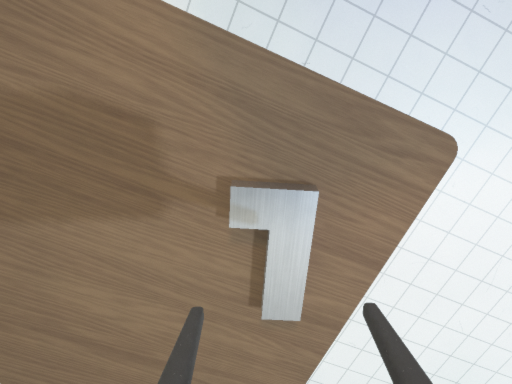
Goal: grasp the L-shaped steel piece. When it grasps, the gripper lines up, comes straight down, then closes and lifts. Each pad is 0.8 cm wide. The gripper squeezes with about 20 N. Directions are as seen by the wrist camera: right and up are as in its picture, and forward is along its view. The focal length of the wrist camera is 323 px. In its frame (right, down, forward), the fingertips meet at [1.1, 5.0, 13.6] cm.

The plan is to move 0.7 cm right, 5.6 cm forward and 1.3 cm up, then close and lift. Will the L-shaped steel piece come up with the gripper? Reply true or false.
false

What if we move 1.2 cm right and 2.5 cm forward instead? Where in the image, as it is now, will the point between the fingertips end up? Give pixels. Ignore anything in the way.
[303, 292]
